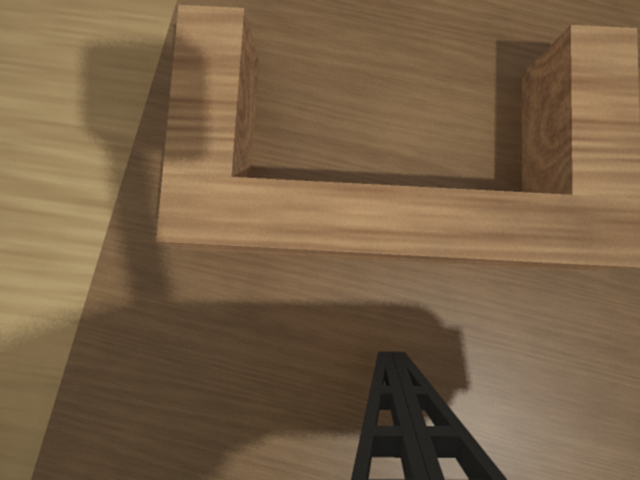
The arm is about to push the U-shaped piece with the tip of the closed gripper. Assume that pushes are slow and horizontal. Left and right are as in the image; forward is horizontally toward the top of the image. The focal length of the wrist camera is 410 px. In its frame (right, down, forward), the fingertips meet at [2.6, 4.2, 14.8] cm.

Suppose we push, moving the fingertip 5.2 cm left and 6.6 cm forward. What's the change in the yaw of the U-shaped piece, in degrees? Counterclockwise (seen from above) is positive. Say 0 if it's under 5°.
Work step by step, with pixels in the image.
The push goes from [391, 357] to [250, 177].
In the image, it goes mostly up.
The center of mass is at [393, 179].
The push's line passes left of the center of mass.
Pushing up, left of the center of mass, turns it clockwise.
Answer: -15
